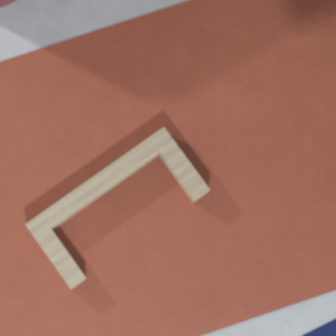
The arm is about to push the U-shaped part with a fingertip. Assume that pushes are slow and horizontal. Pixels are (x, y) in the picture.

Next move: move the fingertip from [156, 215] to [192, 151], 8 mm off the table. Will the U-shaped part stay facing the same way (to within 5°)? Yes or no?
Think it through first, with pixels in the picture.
In the picture, it goes mostly up.
The center of mass is at [109, 197].
The push's line passes right of the center of mass.
Pushing up, right of the center of mass, turns it counterclockwise.
Answer: No
